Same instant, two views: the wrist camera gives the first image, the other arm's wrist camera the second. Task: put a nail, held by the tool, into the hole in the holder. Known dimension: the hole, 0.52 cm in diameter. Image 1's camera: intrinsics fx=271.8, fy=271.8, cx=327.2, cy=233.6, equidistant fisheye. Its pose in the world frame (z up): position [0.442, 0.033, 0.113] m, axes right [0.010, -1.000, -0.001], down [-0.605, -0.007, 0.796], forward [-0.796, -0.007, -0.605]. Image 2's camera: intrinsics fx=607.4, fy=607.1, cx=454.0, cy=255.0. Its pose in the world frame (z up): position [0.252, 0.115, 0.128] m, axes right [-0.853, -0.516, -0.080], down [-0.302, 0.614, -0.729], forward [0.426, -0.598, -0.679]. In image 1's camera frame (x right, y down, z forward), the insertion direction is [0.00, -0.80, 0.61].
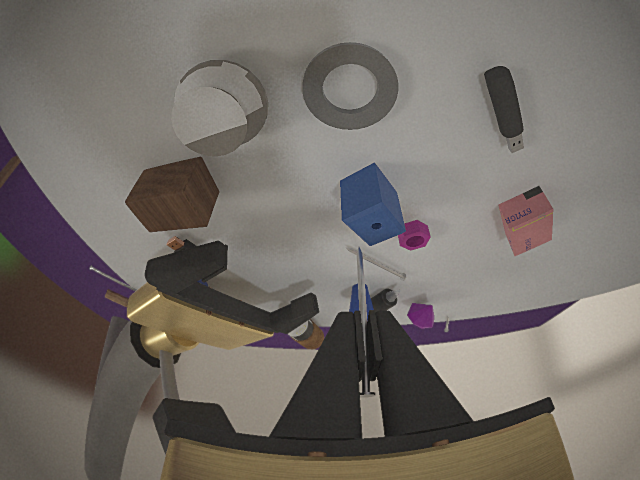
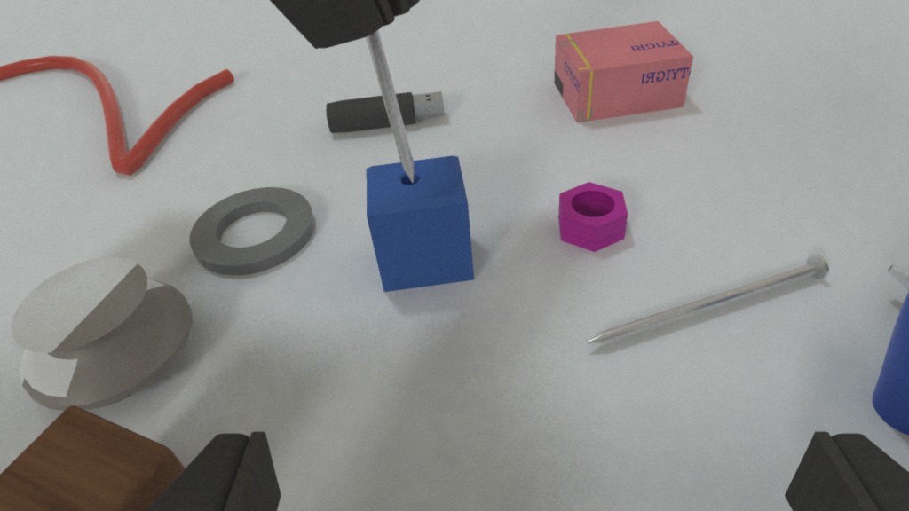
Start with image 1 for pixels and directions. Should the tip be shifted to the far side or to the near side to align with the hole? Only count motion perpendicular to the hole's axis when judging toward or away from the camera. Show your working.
Image 1: tip at (359,246), hole at (376,227)
Image 2: tip at (412,182), hole at (410,177)
Let g be the gap along the axis, d the offset away from image 1's camera, and s the offset to the right in image 1
s ≈ -9.7 mm
In image 1 it looks 8.4 mm out along the axis: 0.79 g + 0.61 d + 0.03 s = 8.4
In image 2 it looks -1.2 mm out along the axis: 0.82 g - 0.27 d + 0.5 s = -1.2
Solving: g = 6.4 mm, d = 5.9 mm
So: near side
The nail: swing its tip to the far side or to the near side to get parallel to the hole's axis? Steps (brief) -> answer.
If it were straight, the nail would be seen about 56° from end-on
It's seen about 50° from end-on
Its back end leans 56 - 50 = 6° to the near side, so its tip points to the far side
So: near side
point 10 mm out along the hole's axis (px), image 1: (379,243)
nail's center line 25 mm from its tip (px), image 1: (361,290)
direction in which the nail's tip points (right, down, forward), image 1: [0.02, -0.73, 0.69]
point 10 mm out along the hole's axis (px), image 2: (405,146)
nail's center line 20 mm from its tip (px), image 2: (393,111)
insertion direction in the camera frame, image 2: [0.08, 0.73, 0.68]
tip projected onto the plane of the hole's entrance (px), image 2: (415,202)
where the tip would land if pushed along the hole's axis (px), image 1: (358,236)
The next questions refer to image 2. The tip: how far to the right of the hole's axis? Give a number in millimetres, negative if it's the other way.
0.5
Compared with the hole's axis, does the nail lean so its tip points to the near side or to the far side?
near side
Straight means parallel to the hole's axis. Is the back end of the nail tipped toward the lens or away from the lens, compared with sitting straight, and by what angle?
Away from the lens, 3°
